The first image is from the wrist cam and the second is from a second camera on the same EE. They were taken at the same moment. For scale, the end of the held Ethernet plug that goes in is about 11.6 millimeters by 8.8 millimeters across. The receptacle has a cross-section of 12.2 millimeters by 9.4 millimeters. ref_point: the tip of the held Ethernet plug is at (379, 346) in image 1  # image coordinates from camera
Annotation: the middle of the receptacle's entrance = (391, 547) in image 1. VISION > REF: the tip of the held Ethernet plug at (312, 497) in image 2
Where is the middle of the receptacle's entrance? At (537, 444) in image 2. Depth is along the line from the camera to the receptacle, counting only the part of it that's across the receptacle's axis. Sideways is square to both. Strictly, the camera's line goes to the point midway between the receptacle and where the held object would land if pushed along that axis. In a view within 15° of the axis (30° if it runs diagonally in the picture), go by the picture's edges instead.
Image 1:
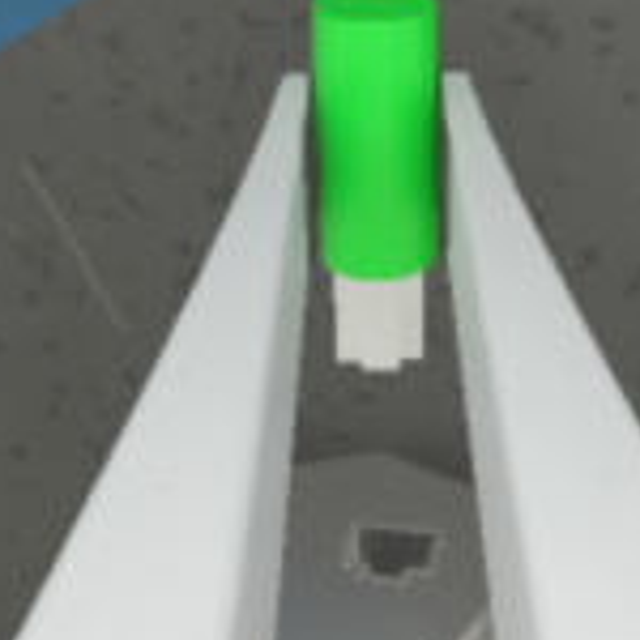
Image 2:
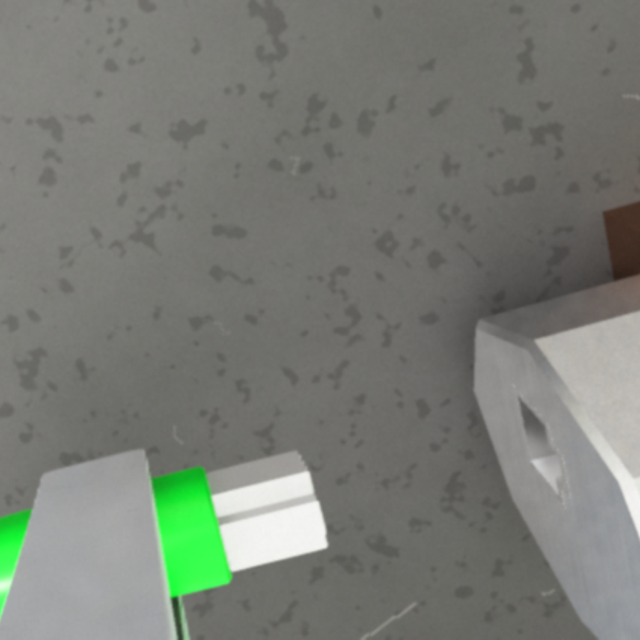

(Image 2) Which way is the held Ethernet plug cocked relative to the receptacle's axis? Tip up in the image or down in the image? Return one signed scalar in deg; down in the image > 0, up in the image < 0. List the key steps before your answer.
Tip at (312, 497)
30 mm back along its center line: (122, 545)
If it were straight, that would be at (124, 547)
The difference has a component of 2.8 px up in the image
At about 7.58 px/mm, that's 2.8 / 7.58 = 0.4 mm
Its back end leans asin(0.4 / 30) = 1° that way, so its tip points down in the image
So: 1

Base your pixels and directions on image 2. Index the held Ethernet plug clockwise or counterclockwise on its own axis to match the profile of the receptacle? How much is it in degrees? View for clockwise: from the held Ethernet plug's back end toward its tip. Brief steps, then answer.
Across its tip, its midline runs from (303, 460) to (322, 533)
Matched to the receptacle, that would run from (305, 465) to (319, 528)
So it's rolled about 13° counterclockwise
So: 13 degrees clockwise

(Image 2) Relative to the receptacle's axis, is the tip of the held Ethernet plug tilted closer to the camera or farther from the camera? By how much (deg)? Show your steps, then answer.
Tip at (312, 497)
30 mm back along its center line: (122, 545)
If it were straight, that would be at (124, 547)
The difference has a component of 2.4 px closer to the camera
At about 1.18 px/mm, that's 2.4 / 1.18 = 2.0 mm
Its back end leans asin(2.0 / 30) = 4° that way, so its tip points farther from the camera
So: 4 degrees farther
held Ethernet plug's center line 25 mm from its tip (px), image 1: (377, 188)
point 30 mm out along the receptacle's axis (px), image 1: (379, 376)
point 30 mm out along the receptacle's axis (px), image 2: (341, 496)
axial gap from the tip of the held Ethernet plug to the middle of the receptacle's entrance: 34.2 mm
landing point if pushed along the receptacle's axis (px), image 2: (532, 437)
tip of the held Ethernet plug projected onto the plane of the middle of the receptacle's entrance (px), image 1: (393, 541)

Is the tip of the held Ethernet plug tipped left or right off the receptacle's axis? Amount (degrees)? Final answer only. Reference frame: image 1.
3 degrees left

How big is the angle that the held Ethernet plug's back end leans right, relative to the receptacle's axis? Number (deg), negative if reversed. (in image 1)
3

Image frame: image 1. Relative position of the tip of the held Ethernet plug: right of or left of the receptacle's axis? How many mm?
0.4 mm right

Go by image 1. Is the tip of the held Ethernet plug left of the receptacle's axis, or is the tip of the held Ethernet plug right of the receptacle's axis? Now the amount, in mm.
0.4 mm right
